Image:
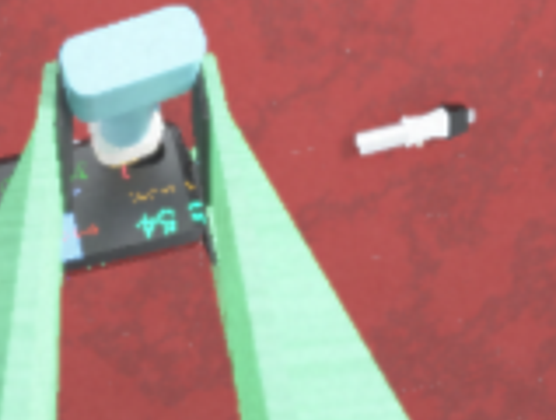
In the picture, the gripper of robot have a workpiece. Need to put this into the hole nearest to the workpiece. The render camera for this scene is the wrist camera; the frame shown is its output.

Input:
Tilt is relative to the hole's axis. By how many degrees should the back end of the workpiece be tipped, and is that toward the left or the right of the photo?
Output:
2.6°, toward the left.

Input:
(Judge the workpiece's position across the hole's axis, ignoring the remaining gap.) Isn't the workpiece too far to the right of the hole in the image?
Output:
No

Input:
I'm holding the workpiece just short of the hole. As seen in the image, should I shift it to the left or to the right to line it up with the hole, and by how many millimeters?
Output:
To the right, 4.9 mm

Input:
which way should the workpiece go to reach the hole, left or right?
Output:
right

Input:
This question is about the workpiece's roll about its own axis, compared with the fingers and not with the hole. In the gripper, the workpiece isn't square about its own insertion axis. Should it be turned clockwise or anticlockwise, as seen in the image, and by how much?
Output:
clockwise, 16.4°

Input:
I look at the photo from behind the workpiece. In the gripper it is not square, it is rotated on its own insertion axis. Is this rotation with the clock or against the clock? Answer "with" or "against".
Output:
against
